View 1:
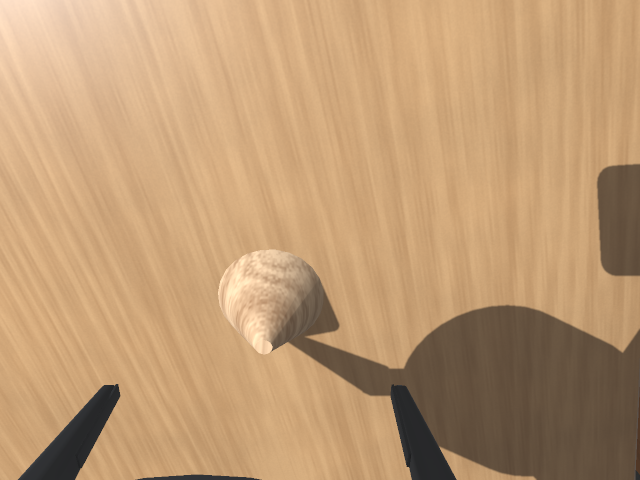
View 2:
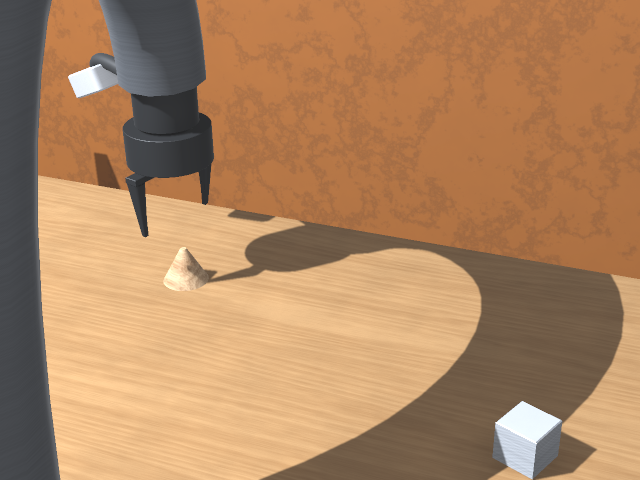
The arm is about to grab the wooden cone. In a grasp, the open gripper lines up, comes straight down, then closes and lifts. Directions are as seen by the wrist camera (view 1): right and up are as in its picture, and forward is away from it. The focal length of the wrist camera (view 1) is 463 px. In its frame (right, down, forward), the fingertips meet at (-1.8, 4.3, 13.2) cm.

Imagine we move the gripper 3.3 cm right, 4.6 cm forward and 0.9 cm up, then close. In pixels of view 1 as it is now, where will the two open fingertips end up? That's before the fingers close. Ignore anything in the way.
(257, 327) and (457, 328)

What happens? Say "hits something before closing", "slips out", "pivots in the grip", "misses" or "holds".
hits something before closing

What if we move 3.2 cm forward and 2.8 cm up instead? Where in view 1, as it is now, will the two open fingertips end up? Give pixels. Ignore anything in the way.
(158, 281) and (377, 282)

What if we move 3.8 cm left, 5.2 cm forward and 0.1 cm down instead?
(80, 350) and (275, 351)
